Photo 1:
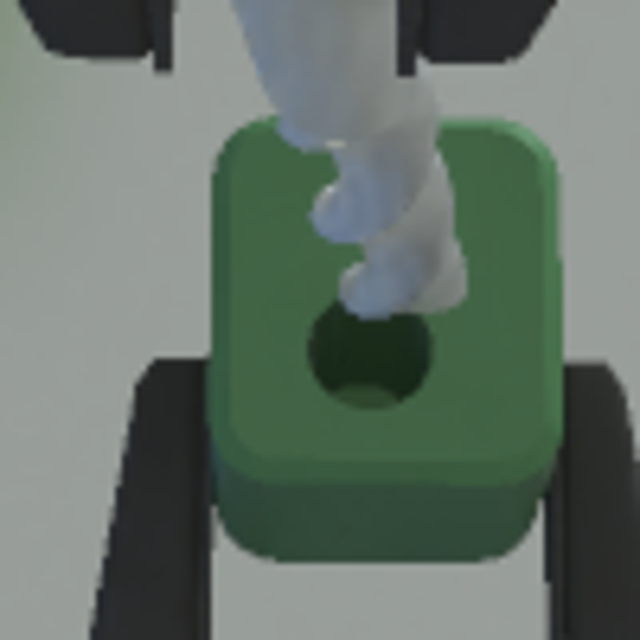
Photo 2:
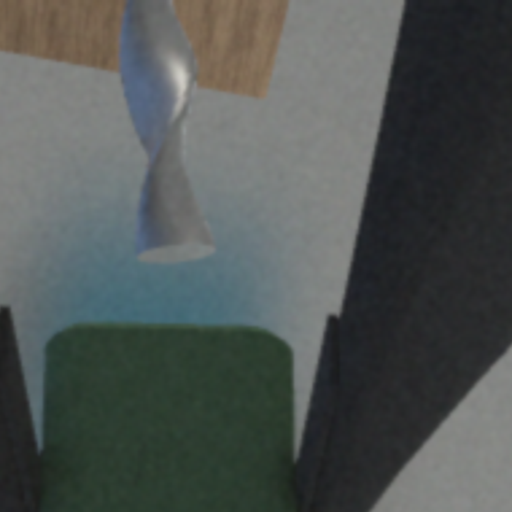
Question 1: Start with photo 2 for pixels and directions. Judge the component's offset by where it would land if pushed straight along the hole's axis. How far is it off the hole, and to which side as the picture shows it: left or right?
1.7 mm to the right
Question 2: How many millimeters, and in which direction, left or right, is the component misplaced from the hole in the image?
1.7 mm, right
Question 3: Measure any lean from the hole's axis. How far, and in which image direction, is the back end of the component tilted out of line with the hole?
5° to the left
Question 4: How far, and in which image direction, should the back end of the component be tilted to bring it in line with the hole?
5° to the right
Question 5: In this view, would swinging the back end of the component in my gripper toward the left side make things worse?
Yes
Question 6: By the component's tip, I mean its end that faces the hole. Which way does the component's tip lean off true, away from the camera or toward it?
Away
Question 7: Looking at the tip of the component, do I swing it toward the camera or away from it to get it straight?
Toward
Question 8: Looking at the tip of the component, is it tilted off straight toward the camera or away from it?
Away
